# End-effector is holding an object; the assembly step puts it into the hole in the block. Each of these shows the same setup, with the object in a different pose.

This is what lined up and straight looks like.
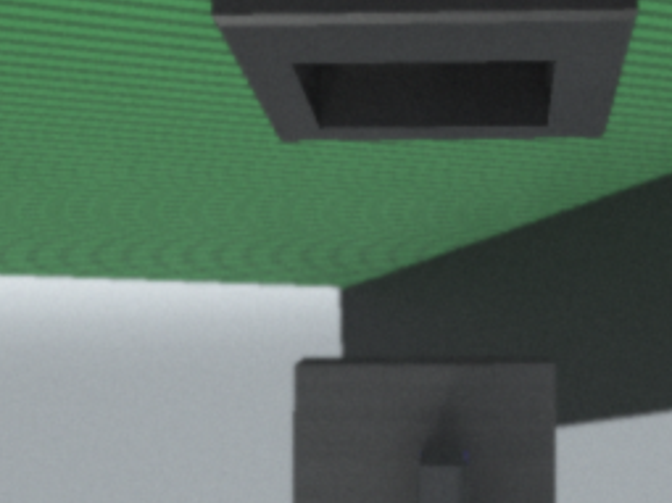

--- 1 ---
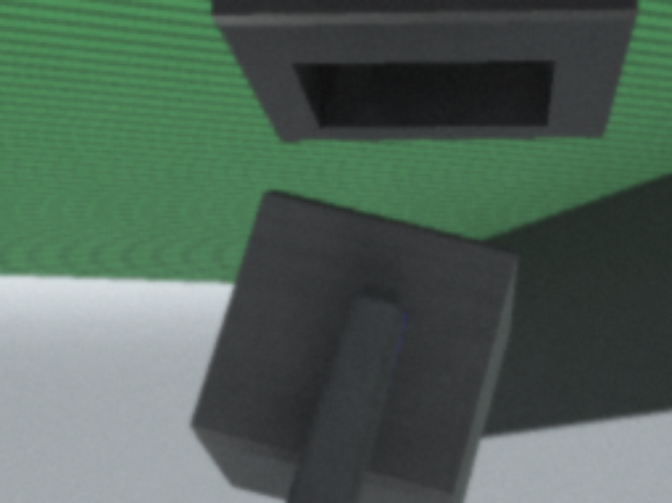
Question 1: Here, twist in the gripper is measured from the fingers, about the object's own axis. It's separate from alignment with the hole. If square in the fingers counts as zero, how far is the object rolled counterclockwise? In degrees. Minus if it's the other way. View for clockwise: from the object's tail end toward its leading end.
0
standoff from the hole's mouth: 16.0 mm

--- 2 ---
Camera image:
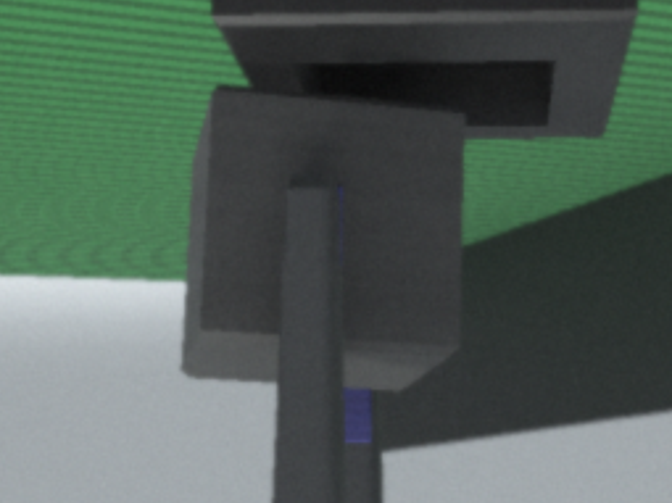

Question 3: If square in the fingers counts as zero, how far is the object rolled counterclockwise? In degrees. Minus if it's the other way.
-16
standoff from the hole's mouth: 3.2 mm

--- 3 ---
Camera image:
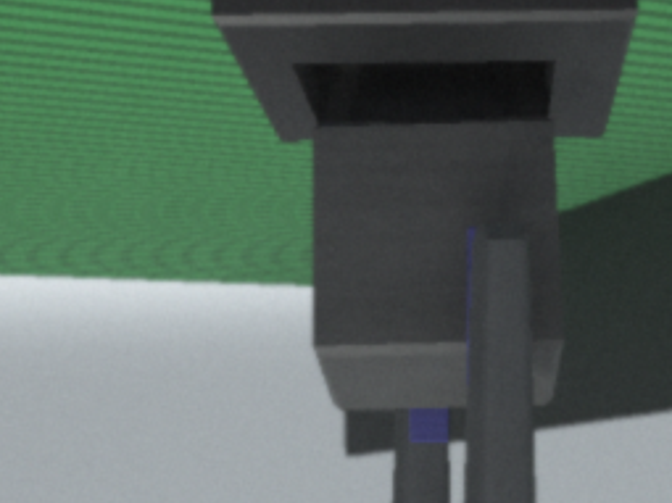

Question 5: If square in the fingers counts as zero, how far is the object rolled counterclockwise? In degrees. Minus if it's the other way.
13
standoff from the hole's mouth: 4.2 mm

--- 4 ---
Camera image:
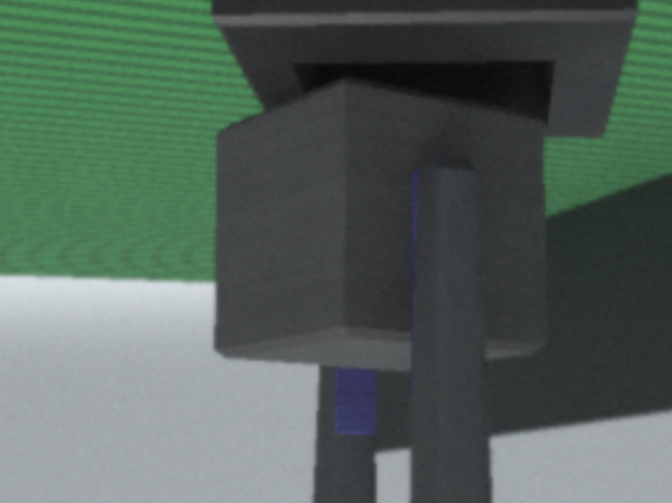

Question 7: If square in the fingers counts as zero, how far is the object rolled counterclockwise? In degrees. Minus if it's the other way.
-19
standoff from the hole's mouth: 1.7 mm

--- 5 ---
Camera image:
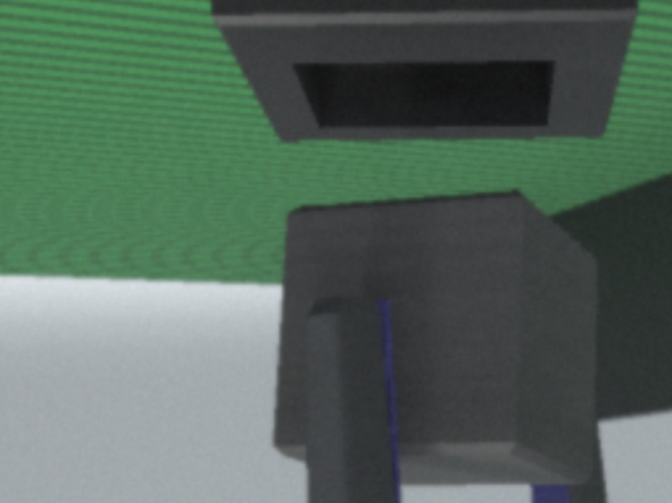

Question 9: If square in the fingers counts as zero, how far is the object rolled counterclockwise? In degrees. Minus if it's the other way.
-16
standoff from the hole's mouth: 12.8 mm

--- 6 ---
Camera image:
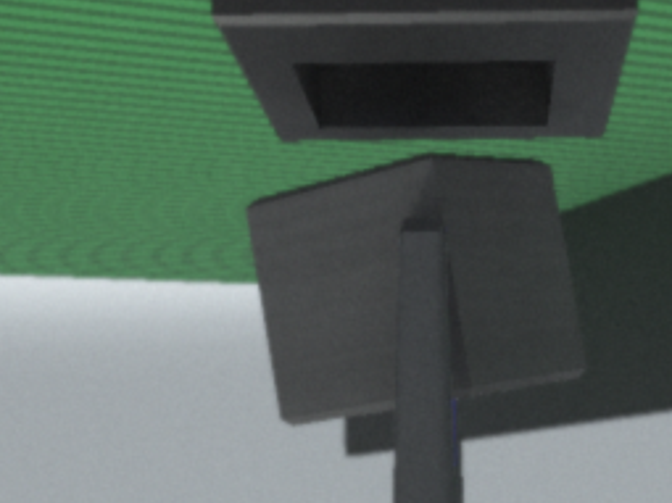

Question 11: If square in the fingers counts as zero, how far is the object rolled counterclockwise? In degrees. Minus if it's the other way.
32
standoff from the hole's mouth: 5.5 mm

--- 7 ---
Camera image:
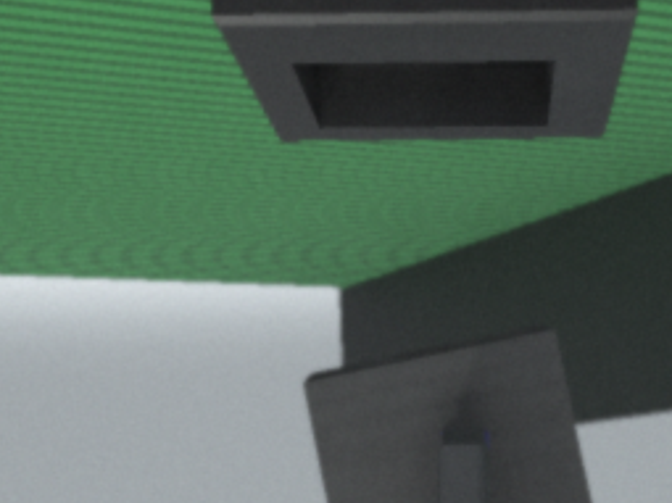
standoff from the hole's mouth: 24.8 mm
